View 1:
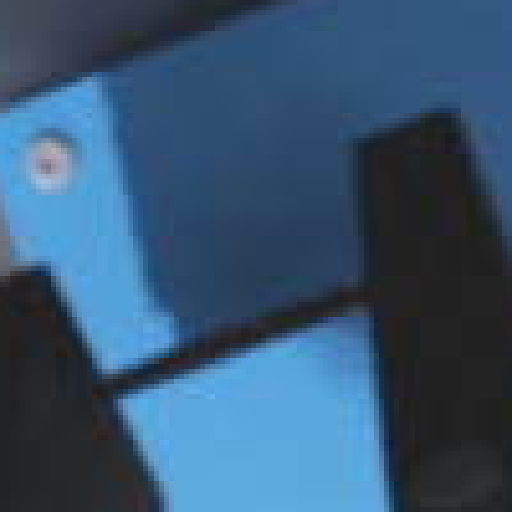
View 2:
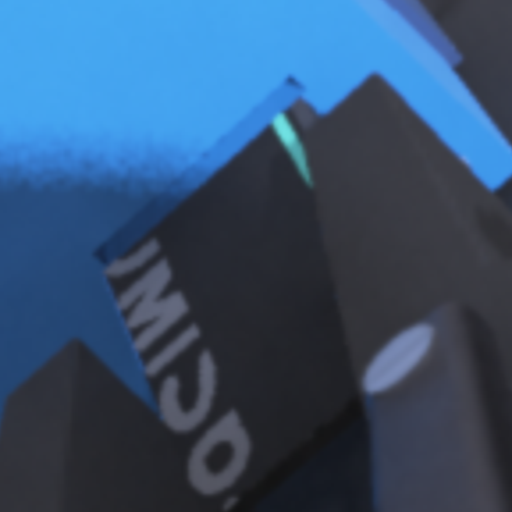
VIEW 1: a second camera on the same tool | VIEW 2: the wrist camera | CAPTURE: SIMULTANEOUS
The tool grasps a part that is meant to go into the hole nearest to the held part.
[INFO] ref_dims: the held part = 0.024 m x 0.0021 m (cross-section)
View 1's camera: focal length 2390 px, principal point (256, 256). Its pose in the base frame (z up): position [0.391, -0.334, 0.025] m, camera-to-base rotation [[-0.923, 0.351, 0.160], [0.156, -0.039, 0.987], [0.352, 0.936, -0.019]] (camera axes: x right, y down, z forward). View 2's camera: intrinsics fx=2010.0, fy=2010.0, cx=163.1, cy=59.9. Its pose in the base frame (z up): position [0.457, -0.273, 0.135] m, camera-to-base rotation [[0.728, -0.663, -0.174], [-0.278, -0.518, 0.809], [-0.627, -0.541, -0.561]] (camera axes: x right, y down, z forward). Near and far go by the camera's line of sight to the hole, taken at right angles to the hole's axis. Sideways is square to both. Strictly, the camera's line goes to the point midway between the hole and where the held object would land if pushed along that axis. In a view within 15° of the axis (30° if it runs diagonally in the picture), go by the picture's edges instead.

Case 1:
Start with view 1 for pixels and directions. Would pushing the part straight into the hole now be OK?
Yes. It's lined up and straight, so push it straight in.
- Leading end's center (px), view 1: (294, 314)
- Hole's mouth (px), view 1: (298, 314)
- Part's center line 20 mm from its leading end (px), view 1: (257, 331)
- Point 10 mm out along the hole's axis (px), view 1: (280, 322)
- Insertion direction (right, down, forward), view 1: [0.16, -0.04, 0.99]
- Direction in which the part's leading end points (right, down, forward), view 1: [0.16, -0.04, 0.99]
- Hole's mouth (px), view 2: (198, 172)
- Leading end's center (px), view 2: (206, 189)
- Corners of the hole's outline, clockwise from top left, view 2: (91, 254), (291, 75), (307, 90), (108, 267)
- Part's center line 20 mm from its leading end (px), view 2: (280, 331)
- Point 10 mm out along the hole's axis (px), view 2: (232, 238)
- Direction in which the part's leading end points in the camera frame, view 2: [-0.28, -0.52, 0.81]
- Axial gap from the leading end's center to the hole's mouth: 2.5 mm
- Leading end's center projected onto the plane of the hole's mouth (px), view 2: (198, 174)
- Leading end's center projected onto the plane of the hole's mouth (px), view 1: (298, 313)

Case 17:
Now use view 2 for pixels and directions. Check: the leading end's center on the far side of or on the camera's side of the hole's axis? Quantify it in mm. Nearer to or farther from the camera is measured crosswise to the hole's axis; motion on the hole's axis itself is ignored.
0.2 mm to the far side
